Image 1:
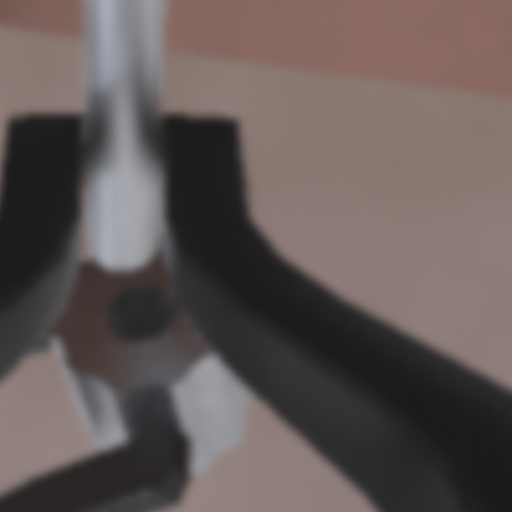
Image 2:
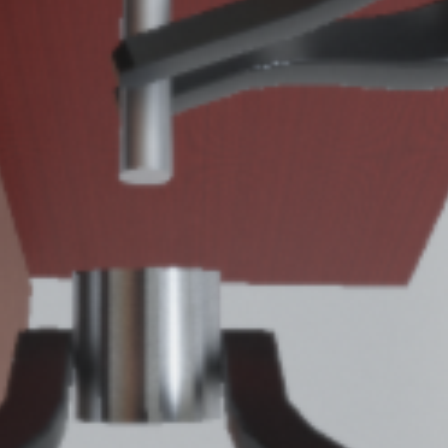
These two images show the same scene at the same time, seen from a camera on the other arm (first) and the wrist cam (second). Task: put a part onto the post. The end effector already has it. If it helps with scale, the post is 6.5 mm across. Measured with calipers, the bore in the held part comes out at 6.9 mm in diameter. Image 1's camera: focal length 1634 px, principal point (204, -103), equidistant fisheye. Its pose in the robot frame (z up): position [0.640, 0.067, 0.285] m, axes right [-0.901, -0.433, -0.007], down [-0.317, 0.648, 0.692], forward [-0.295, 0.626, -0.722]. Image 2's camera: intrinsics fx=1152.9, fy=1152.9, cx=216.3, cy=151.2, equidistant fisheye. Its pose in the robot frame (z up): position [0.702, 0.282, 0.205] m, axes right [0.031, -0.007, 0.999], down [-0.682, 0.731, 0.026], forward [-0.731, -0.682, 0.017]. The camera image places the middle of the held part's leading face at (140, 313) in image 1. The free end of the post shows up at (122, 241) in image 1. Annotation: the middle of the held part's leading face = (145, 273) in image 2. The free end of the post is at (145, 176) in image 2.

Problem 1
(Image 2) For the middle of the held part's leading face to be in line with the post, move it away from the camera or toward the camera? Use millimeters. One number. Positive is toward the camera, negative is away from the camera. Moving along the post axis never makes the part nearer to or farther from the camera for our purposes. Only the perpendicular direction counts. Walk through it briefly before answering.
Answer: Image 2: leading end at (145, 273), post at (145, 176)
Image 1: leading end at (140, 313), post at (122, 241)
Let g be the gap along the axis, d the offset away from image 2's camera, and s the offset to the right in image 2
s ≈ 0.0 mm
In image 2 it looks 12.1 mm out along the axis: 0.95 g + 0.32 d = 12.1
In image 1 it looks 1.8 mm across the axis (right is positive): 1.0 d = 1.8
Solving: g = 12.1 mm, d = 1.8 mm
=> 1.8
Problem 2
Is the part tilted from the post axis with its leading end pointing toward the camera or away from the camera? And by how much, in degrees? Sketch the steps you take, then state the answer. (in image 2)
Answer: If it were straight, the part would be seen about 76° from end-on
It's seen about 86° from end-on
Its tail end leans 86 - 76 = 10° away from the camera, so its leading end points toward the camera
=> Toward, 10°
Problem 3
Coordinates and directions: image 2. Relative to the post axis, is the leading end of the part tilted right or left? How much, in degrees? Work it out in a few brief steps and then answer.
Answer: Leading end at (145, 273)
10 mm back along its center line: (146, 353)
If it were straight, that would be at (145, 351)
The difference has a component of 0.9 px right
At about 8.07 px/mm, that's 0.9 / 8.07 = 0.1 mm
Its tail end leans asin(0.1 / 10) = 1° that way, so its leading end points left
=> Left, 1°
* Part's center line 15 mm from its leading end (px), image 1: (163, 390)
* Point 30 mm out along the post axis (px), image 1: (121, 402)
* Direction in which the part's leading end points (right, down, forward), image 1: [-0.13, -0.74, -0.66]
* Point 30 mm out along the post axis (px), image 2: (145, 413)
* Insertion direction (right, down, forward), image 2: [-0.02, -0.94, 0.34]
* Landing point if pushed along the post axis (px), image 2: (145, 181)
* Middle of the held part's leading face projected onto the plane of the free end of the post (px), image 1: (141, 242)
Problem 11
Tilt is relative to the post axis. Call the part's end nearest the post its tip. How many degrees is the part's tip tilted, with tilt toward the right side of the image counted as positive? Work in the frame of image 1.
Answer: -10°
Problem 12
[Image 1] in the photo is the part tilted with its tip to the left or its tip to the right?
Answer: left
